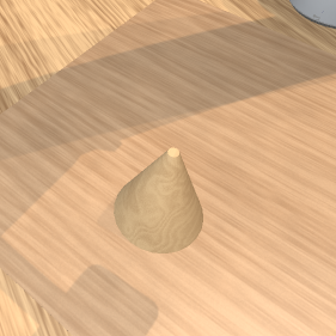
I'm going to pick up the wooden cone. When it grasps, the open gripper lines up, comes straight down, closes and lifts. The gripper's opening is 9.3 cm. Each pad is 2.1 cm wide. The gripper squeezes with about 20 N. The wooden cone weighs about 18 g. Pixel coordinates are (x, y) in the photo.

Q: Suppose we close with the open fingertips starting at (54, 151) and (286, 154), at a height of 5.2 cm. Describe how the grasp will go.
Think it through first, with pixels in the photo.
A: Way in: clear.
Between the pads: nothing. They close 0.2 cm short of it.
Answer: The fingers miss it, and close on air.
